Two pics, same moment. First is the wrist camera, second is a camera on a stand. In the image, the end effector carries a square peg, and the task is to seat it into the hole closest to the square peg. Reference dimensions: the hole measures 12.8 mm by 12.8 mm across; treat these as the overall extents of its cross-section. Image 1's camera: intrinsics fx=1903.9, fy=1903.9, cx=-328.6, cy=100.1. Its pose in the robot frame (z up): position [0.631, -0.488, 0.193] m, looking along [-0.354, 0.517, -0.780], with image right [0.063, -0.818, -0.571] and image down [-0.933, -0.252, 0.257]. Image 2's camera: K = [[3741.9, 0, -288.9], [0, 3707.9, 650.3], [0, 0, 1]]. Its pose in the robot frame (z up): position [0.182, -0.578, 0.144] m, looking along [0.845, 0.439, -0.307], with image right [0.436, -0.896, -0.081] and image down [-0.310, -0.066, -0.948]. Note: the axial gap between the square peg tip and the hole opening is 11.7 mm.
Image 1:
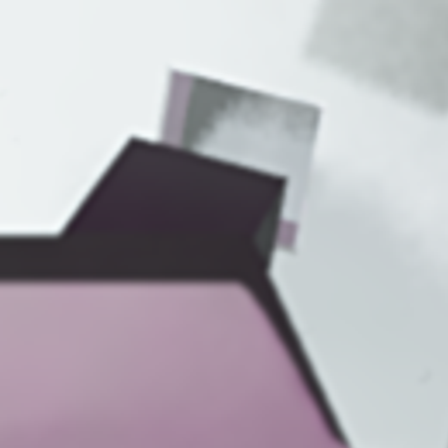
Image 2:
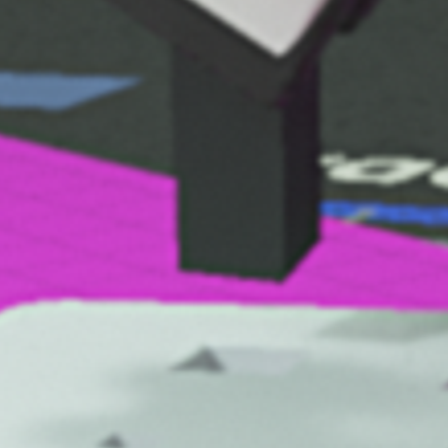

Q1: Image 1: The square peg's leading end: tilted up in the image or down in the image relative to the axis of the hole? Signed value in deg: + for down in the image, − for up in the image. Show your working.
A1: Leading end at (198, 220)
10 mm back along its center line: (158, 283)
If it were straight, that would be at (151, 260)
The difference has a component of 21.9 px down in the image
At about 12.25 px/mm, that's 21.9 / 12.25 = 1.8 mm
Its tail end leans asin(1.8 / 10) = 10° that way, so its leading end points up in the image
Answer: -10

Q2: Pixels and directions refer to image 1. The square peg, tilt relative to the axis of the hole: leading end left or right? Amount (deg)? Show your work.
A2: Leading end at (198, 220)
10 mm back along its center line: (158, 283)
If it were straight, that would be at (151, 260)
The difference has a component of 7.9 px right
At about 13.05 px/mm, that's 7.9 / 13.05 = 0.6 mm
Its tail end leans asin(0.6 / 10) = 3° that way, so its leading end points left
Answer: left, 3 degrees

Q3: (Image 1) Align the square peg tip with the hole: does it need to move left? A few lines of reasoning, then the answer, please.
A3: Leading end at (198, 220), hole at (231, 159)
Gap along the axis ≈ 11.7 mm
Pushed straight in, it lands at (248, 177)
Its miss has a component of 18.0 px right
Scale that way ≈ 11.88 px/mm
Offset = 18.0 / 11.88 = 1.5 mm
Answer: yes

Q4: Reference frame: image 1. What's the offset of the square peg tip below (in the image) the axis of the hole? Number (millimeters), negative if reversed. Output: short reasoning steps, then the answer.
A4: Leading end at (198, 220), hole at (231, 159)
Gap along the axis ≈ 11.7 mm
Pushed straight in, it lands at (248, 177)
Its miss has a component of 15.3 px down in the image
Scale that way ≈ 11.18 px/mm
Offset = 15.3 / 11.18 = 1.4 mm
Answer: +1.4

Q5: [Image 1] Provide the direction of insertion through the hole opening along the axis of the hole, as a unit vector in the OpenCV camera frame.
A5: [0.57, -0.26, 0.78]

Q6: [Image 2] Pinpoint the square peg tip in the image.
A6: (250, 258)

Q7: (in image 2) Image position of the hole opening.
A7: (243, 357)

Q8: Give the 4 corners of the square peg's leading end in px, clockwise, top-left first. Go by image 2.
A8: (216, 231), (322, 242), (284, 286), (176, 274)

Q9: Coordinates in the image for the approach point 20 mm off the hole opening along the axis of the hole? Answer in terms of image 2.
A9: (236, 183)

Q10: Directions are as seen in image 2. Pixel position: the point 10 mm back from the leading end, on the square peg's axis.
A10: (248, 174)

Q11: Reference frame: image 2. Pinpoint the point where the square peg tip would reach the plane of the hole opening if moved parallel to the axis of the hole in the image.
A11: (253, 360)

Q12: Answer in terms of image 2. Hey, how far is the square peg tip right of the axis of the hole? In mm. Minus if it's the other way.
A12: +1.1

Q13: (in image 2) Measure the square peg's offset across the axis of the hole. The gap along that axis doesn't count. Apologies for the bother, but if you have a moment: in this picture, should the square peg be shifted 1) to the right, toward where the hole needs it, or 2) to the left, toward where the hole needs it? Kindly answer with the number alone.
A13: 2
